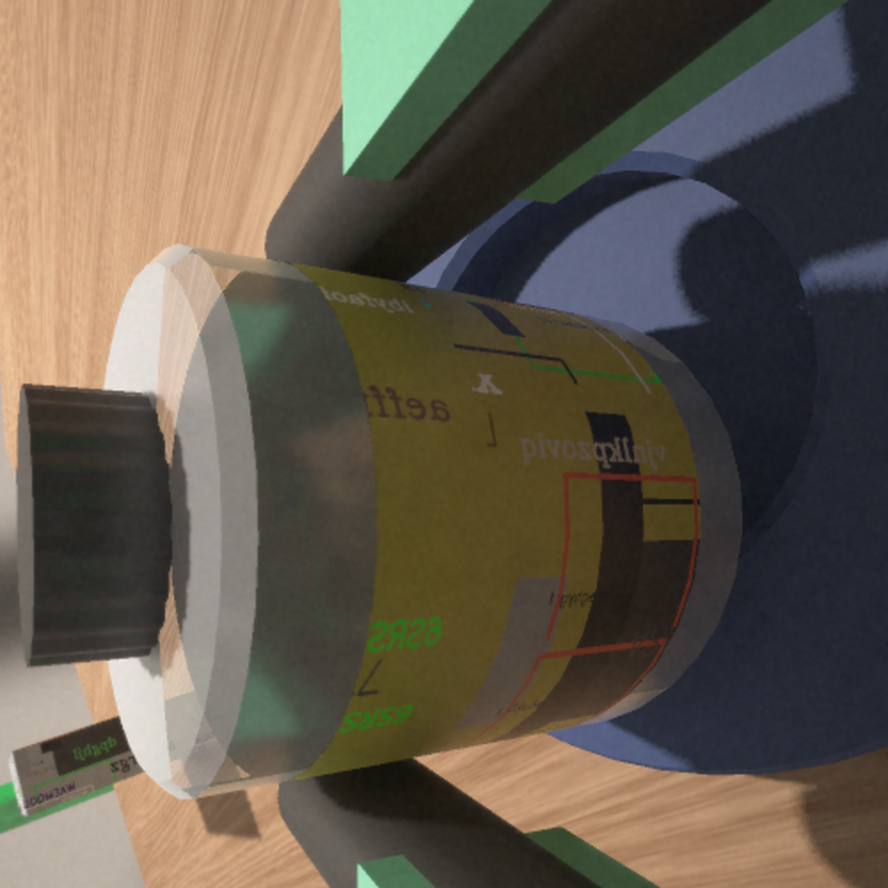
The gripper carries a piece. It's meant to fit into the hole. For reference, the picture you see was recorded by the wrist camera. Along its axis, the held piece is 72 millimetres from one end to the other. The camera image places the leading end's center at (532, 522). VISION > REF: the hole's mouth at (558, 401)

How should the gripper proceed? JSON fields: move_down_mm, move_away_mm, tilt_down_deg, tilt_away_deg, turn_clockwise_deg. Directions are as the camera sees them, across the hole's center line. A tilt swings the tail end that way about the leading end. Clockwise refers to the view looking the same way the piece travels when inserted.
{"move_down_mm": -17.0, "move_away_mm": -3.2, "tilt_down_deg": 11, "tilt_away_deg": -3, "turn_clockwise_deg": 0}

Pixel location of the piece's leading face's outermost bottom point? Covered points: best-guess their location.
(543, 705)

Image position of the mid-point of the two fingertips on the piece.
(334, 524)

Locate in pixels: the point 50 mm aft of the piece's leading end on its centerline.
(220, 525)

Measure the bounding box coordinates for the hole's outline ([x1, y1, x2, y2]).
[417, 169, 805, 595]

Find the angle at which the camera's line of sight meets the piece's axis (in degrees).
42.4°

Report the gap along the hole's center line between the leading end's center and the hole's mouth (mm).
6.7 mm

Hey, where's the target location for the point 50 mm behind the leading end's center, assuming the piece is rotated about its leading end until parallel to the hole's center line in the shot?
(238, 603)

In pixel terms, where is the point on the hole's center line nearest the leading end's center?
(527, 406)

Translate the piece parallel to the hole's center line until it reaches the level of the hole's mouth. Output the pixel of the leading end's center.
(561, 514)
